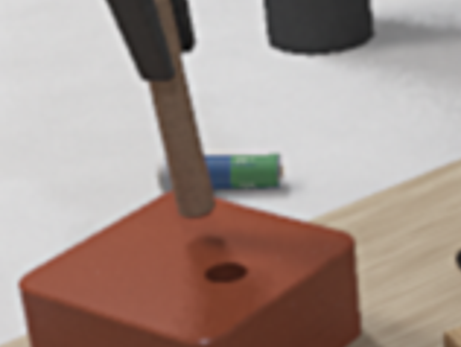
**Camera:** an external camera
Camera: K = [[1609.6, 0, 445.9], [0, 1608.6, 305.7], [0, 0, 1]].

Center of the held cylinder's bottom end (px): (198, 213)
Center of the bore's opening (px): (226, 272)
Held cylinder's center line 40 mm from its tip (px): (172, 101)
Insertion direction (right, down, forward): [0.04, 0.87, 0.49]
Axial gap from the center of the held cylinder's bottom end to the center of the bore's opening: 8 mm
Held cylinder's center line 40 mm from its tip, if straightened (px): (183, 103)
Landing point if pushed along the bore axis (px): (201, 236)

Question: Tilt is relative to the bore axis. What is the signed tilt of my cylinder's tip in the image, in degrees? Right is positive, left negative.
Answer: 5°

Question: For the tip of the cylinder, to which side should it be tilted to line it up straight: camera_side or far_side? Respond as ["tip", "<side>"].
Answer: ["tip", "far_side"]

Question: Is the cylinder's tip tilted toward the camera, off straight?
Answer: Yes.

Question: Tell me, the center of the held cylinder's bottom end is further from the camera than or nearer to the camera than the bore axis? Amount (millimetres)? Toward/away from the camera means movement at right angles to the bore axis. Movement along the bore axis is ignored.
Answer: Further, 29 mm

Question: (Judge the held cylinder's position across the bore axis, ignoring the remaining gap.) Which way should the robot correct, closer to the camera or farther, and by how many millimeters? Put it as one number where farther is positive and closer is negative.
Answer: -29 mm
